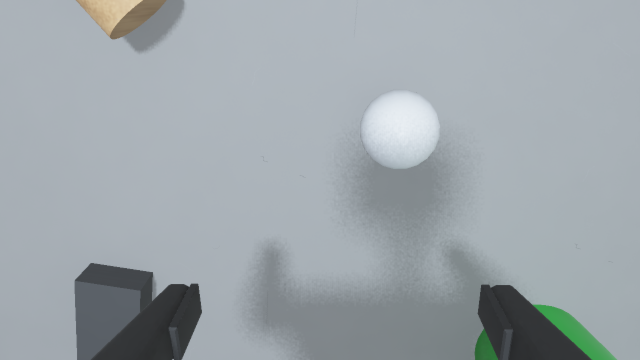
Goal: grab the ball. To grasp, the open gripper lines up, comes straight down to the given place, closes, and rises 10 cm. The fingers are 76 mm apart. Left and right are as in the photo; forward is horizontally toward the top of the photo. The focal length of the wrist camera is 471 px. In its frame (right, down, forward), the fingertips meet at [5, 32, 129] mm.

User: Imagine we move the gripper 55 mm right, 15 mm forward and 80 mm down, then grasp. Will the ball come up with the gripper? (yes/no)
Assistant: no

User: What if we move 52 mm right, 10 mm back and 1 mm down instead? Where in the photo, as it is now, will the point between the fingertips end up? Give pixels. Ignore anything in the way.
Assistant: [522, 330]

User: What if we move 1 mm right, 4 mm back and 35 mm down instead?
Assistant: [339, 248]

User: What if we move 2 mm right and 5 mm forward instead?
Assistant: [347, 281]

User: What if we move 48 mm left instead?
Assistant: [163, 294]
